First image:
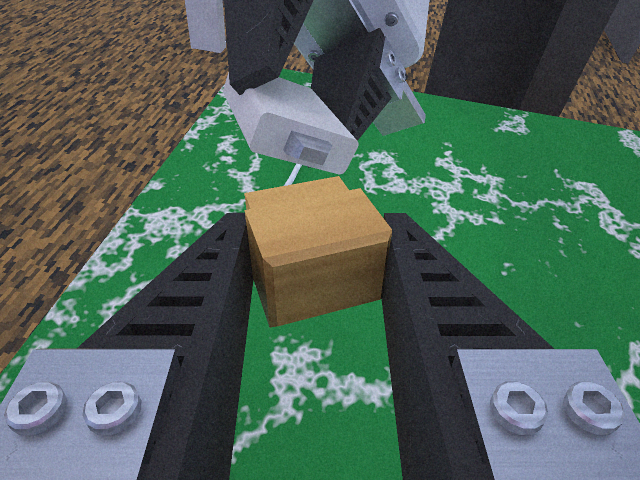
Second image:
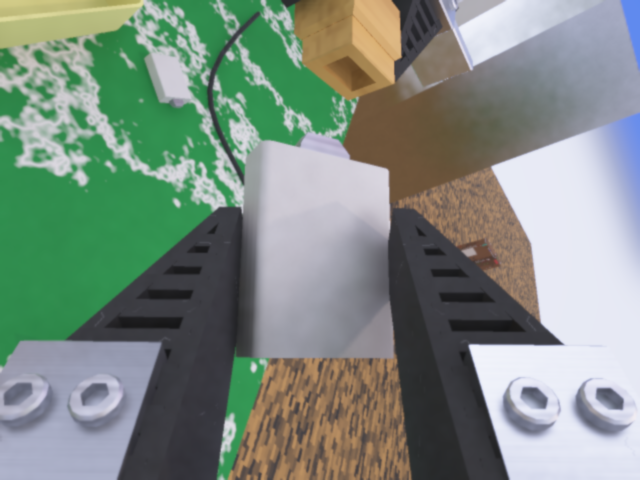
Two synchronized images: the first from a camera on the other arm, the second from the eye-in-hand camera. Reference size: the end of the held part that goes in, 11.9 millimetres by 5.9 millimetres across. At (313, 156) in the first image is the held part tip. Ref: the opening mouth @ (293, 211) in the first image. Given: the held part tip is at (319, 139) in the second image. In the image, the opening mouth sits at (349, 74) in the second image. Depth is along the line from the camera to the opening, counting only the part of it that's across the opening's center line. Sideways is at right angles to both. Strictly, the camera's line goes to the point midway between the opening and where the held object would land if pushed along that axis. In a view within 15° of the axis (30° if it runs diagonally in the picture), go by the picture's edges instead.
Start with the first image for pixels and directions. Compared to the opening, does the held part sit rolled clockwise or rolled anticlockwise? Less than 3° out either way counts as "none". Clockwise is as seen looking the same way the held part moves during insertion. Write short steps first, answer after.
Across its tip, its midline runs from (310, 162) to (316, 150)
Matched to the opening, that would run from (313, 162) to (313, 149)
So it's rolled about 25° anticlockwise
Answer: anticlockwise

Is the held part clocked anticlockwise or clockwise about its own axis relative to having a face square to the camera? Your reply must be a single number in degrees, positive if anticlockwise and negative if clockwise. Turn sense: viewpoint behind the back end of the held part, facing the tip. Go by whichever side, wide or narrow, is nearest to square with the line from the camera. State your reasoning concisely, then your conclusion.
Across its tip, its midline runs from (310, 162) to (316, 150)
Square to the camera, that would run from (307, 160) to (319, 152)
So it's rolled about 35° clockwise
Answer: -35

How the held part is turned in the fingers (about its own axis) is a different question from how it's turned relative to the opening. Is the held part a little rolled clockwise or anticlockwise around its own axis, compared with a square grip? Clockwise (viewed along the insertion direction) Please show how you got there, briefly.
Across its tip, its midline runs from (310, 162) to (316, 150)
Square in the fingers, that would run from (308, 160) to (319, 151)
So it's rolled about 28° clockwise
Answer: clockwise

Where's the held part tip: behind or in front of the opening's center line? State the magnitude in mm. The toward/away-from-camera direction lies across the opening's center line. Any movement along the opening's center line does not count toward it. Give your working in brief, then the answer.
The first image: tip at (313, 156), opening at (293, 211)
The second image: tip at (319, 139), opening at (349, 74)
Let g be the gap along the axis, d the offset away from the first image's camera, and s the offset to the right in the first image
s ≈ 11.0 mm
In the first image it looks 10.5 mm out along the axis: 0.62 g - 0.78 d + 0.07 s = 10.5
In the second image it looks 13.1 mm out along the axis: 0.83 g + 0.06 d - 0.55 s = 13.1
Solving: g = 22.7 mm, d = 5.5 mm
Answer: behind, 5.5 mm
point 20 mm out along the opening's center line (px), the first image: (270, 167)
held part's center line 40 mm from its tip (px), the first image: (274, 99)
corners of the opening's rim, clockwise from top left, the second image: (322, 66), (347, 55), (376, 82), (351, 91)
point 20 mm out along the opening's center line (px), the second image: (350, 148)
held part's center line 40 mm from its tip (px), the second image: (317, 324)
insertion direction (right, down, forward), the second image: [0.01, -0.97, 0.24]
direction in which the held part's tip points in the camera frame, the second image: [0.01, -0.97, 0.24]
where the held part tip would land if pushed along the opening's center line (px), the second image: (320, 49)
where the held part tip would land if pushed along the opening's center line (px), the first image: (345, 202)
